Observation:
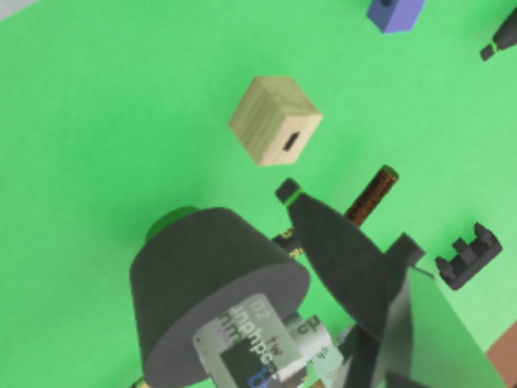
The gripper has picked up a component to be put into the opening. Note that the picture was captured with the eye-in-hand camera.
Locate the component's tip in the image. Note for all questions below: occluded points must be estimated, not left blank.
(282, 185)
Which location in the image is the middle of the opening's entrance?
(290, 141)
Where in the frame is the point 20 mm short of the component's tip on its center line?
(329, 240)
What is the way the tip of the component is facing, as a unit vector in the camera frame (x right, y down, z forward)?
[-0.62, -0.52, 0.59]
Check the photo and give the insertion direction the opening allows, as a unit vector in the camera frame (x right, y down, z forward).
[-0.59, -0.62, 0.52]
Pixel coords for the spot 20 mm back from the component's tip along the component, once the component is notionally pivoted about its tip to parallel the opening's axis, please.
(326, 247)
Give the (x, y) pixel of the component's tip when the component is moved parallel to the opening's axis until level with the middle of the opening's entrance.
(254, 146)
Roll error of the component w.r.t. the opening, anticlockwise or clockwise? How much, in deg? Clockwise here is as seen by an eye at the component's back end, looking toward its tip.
Can't tell exactly from this view: probably between 40° clockwise and 6° clockwise. A closer look or another angle would help.
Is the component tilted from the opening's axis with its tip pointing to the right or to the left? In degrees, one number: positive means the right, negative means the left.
-4
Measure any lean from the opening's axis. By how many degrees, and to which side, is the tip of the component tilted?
4° to the left
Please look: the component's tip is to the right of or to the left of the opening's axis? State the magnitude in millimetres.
8 mm left
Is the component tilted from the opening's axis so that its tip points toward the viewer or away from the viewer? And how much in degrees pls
6° away
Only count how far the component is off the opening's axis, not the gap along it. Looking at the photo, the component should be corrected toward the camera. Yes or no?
No
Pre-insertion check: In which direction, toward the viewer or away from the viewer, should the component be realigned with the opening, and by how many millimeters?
Away from the viewer, 9 mm
